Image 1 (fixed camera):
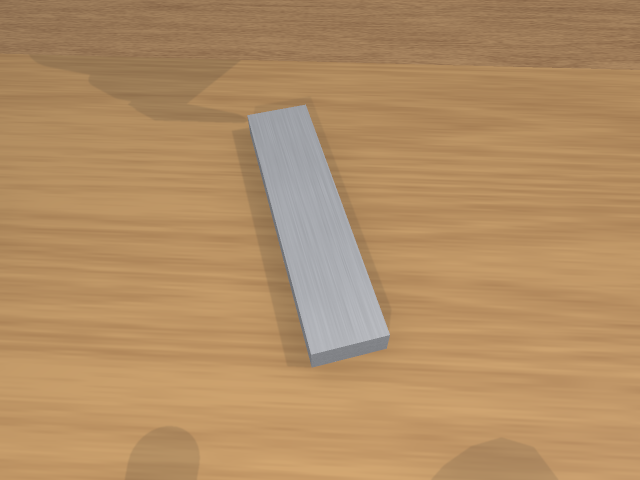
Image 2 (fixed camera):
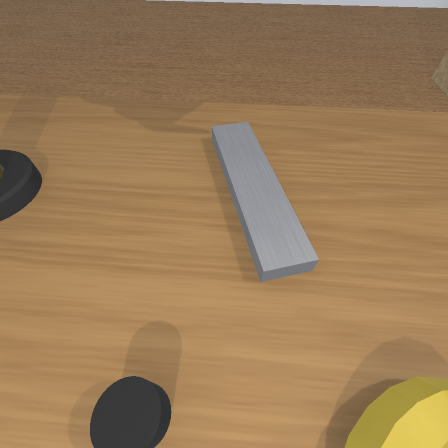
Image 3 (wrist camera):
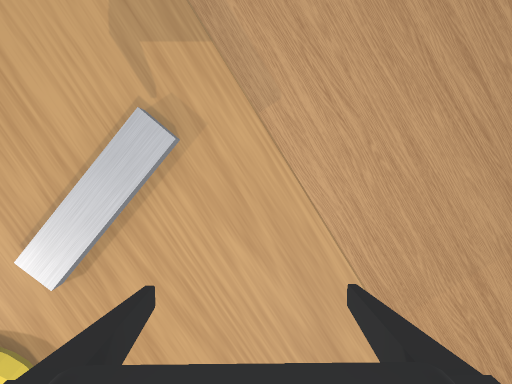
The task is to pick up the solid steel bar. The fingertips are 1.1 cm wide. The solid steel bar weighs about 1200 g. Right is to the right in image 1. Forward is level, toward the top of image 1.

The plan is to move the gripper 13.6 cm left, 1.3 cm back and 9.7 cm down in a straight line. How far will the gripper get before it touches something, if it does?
All the way
